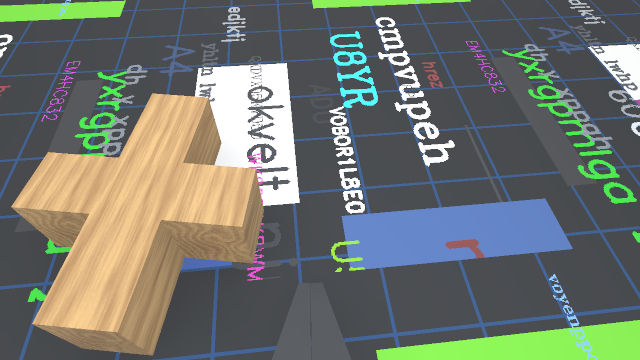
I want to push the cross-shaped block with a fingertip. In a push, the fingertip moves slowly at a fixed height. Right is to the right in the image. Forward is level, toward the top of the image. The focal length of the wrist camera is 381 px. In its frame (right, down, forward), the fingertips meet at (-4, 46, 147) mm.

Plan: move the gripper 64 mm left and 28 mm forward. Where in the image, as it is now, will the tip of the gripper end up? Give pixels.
(162, 232)

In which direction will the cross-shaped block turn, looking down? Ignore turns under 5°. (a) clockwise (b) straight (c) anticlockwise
b
